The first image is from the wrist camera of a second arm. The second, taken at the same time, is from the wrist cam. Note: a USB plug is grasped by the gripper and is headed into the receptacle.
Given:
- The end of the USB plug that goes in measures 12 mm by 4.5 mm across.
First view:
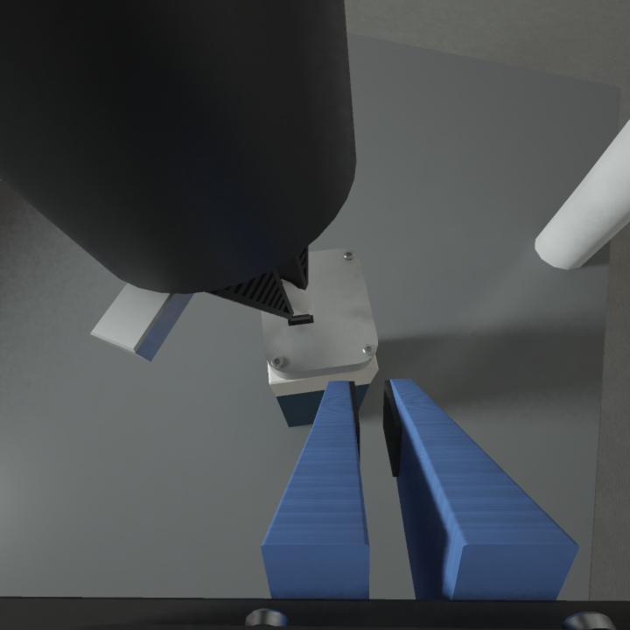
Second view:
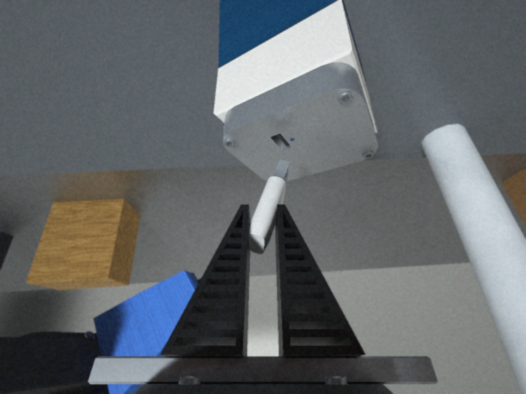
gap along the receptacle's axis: 13.9 mm
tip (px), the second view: (283, 169)
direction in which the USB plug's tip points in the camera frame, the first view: [0.31, 0.20, 0.93]

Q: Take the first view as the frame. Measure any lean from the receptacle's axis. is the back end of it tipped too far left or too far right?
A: left

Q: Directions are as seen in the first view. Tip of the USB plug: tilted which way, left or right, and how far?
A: 18.9° to the right

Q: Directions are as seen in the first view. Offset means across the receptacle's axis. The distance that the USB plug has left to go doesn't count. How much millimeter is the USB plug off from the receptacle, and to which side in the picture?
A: 1.3 mm to the right

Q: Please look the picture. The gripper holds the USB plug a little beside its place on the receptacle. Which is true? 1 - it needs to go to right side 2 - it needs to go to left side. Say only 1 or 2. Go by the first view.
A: 2
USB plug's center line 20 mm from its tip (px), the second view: (270, 204)
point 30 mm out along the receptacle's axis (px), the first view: (297, 290)
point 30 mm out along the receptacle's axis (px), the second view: (283, 202)

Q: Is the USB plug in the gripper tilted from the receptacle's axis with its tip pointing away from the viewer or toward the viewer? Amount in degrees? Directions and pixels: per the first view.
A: 10.4° away

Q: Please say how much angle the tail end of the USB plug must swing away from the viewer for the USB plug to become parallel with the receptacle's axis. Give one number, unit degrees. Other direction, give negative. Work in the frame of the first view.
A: 10.4
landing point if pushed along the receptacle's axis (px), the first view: (303, 319)
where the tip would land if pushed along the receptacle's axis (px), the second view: (282, 144)
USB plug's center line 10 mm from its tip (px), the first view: (294, 301)
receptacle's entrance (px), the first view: (300, 319)

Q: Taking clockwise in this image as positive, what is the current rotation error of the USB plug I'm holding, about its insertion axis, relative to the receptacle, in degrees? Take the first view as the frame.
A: +30.7°

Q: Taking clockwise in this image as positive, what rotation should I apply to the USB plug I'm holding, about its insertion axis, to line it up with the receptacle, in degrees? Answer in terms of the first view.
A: -30.7°
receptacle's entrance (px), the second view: (281, 142)
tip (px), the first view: (302, 306)
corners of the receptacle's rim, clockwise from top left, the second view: (270, 137), (280, 133), (292, 148), (282, 151)
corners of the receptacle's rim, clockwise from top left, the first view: (287, 316), (313, 313), (314, 322), (288, 326)
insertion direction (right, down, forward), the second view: [0.00, -0.91, 0.42]
